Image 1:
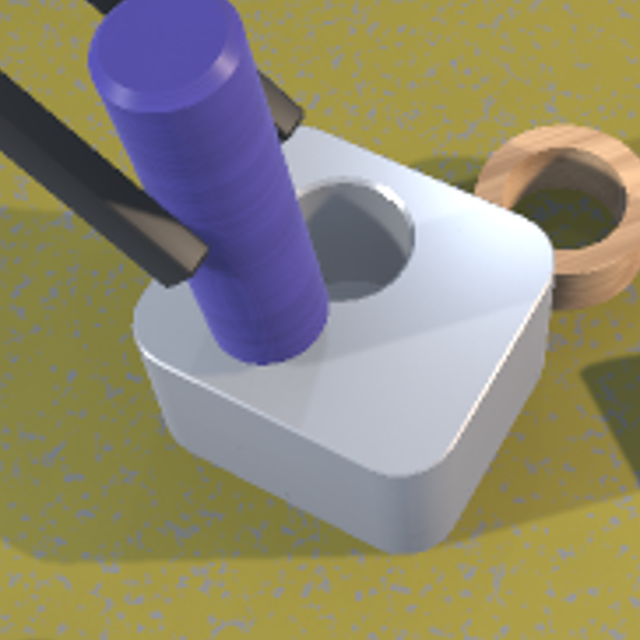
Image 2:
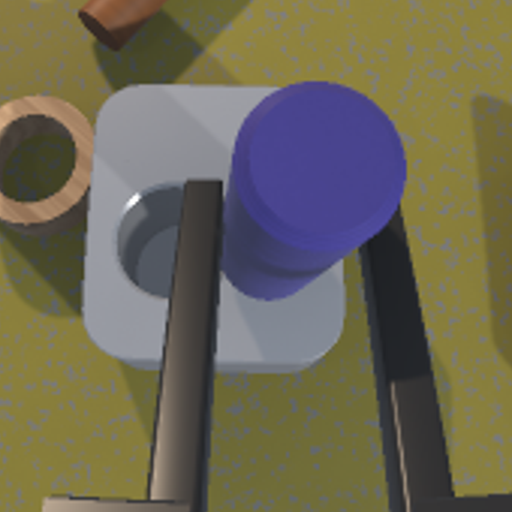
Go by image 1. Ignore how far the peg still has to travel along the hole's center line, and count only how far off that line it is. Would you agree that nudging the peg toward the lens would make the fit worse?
Yes
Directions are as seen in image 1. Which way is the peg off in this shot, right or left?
It's off to the left.
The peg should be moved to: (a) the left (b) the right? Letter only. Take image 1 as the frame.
b
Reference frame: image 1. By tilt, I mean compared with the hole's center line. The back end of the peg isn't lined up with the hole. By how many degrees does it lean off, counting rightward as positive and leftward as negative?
-5°
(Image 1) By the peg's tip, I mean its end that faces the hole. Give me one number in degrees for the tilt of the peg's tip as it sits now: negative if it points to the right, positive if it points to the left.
-5°
